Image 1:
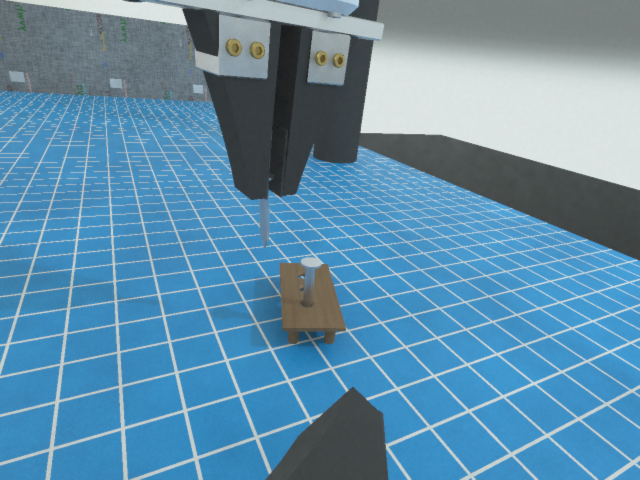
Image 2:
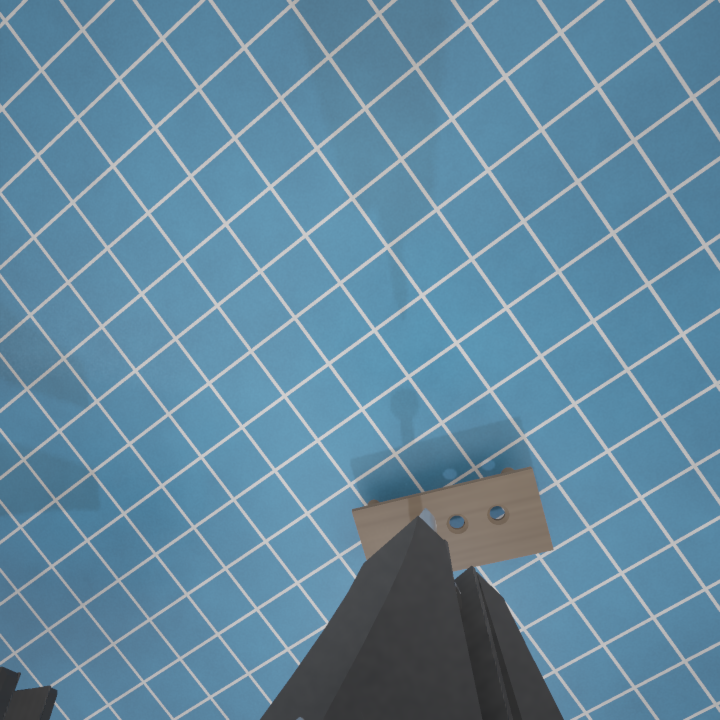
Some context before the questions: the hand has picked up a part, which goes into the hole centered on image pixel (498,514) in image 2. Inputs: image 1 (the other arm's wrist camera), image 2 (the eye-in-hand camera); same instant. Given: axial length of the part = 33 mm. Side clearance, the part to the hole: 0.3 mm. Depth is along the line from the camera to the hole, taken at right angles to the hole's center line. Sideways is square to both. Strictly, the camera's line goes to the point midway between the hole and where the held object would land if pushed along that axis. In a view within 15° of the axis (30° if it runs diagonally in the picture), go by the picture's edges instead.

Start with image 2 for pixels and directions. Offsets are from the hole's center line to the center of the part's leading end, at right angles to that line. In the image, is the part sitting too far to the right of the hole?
No
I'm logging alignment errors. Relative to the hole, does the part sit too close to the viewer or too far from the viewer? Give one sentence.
It sits too close to the viewer.
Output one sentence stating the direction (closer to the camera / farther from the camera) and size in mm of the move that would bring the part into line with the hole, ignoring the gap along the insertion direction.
Move it 22.3 mm farther from the camera.
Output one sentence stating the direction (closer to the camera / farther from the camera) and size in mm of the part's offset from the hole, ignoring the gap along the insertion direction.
The part is 22.3 mm closer to the camera.
